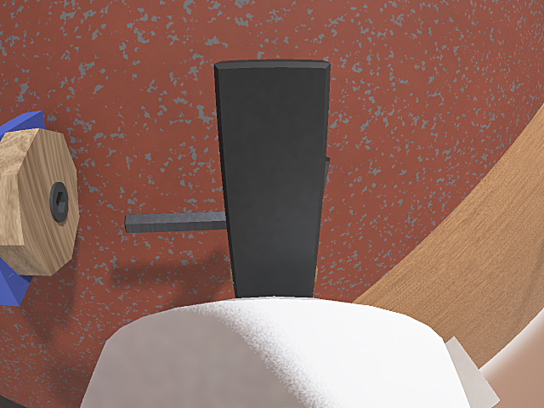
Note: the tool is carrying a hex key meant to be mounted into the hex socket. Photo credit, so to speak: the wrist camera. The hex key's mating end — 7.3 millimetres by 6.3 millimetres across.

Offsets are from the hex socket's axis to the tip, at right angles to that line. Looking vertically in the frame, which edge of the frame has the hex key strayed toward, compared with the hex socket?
The bottom edge
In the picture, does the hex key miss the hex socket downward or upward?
It misses downward in the picture.
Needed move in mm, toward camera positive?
5.4 mm
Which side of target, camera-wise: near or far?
Far.
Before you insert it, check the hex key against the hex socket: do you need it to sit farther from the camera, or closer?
Closer
